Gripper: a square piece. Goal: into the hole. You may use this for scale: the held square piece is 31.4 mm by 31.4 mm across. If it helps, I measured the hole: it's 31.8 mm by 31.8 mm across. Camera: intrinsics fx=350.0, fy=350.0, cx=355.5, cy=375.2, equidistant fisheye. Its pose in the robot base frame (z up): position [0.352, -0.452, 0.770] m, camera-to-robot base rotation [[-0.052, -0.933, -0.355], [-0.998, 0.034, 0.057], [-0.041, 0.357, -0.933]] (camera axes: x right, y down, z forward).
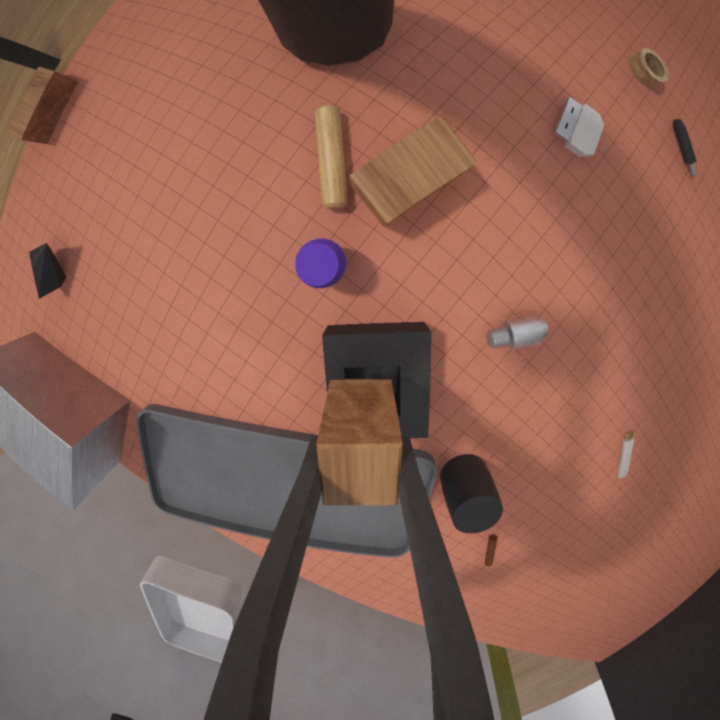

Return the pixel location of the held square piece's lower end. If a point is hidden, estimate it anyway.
(360, 405)
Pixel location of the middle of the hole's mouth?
(372, 392)
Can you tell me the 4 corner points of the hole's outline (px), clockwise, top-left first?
(343, 367), (400, 365), (400, 416), (347, 417)
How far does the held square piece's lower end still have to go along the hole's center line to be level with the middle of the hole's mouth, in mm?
17.2 mm
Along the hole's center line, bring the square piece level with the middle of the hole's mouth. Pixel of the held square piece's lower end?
(361, 392)
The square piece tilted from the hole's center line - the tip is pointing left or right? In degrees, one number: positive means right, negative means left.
-1
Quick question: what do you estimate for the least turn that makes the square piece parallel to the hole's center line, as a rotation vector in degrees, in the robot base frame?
[-1, 2, 0]
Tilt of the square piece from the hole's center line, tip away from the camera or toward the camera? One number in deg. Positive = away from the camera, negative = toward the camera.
-2
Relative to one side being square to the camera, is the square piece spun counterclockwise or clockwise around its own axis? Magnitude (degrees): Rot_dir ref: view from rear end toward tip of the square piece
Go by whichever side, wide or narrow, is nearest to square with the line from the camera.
Counterclockwise, 1°
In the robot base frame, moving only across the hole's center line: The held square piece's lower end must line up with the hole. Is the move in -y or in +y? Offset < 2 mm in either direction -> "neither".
-y
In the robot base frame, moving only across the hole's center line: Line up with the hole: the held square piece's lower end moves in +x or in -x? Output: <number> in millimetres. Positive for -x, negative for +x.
0.1
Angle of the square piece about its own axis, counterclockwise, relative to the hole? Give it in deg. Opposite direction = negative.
-2
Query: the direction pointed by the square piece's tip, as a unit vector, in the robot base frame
[0.04, 0.02, -1.00]
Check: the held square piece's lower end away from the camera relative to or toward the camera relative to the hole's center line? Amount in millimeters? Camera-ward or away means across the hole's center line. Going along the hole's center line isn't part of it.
Away, 0.3 mm
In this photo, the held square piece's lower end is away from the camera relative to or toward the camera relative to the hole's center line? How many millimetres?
Away, 0.3 mm
